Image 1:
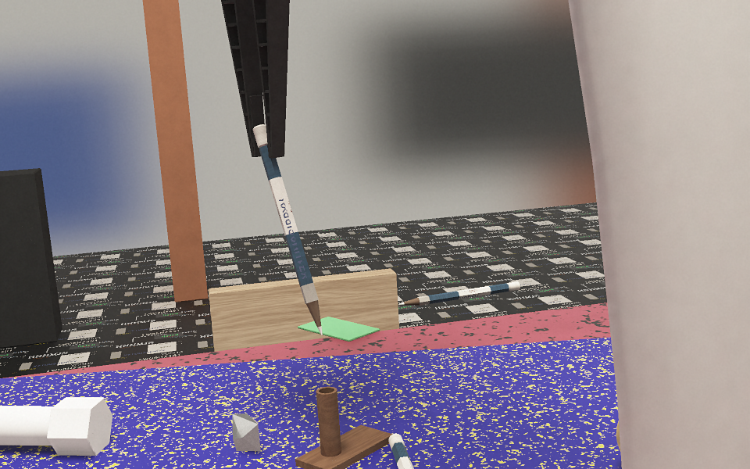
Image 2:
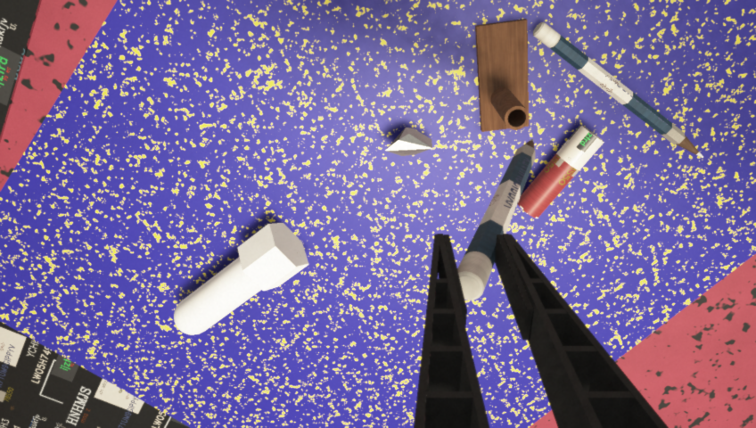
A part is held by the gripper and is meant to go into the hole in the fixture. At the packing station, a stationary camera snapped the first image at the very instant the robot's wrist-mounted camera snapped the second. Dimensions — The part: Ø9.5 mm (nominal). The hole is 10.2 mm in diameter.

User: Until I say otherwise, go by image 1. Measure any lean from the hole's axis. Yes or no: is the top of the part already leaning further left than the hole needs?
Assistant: yes
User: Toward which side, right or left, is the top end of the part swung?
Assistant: left
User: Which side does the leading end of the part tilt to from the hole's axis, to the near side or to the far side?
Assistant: Near side
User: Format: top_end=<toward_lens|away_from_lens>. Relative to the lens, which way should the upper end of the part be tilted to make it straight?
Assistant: top_end=toward_lens
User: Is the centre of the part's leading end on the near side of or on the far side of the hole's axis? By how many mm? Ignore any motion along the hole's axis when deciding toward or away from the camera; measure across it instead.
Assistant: 0.5 mm to the far side
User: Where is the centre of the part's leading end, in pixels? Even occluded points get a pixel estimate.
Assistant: (321, 334)
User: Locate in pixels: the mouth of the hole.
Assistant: (326, 390)
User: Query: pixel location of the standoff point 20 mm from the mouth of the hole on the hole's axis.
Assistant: (324, 361)
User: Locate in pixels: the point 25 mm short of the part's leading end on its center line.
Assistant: (310, 298)
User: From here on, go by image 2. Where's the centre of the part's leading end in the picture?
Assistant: (532, 139)
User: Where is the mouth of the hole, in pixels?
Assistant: (516, 118)
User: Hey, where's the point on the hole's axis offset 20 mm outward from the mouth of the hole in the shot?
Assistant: (525, 128)
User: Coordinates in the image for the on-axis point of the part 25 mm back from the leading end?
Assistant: (525, 155)
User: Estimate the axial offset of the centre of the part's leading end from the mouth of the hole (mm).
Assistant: 38.0
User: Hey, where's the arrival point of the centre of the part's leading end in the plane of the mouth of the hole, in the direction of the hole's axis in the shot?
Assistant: (515, 118)
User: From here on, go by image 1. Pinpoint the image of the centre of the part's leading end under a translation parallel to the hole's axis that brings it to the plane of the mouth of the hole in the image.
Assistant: (325, 390)
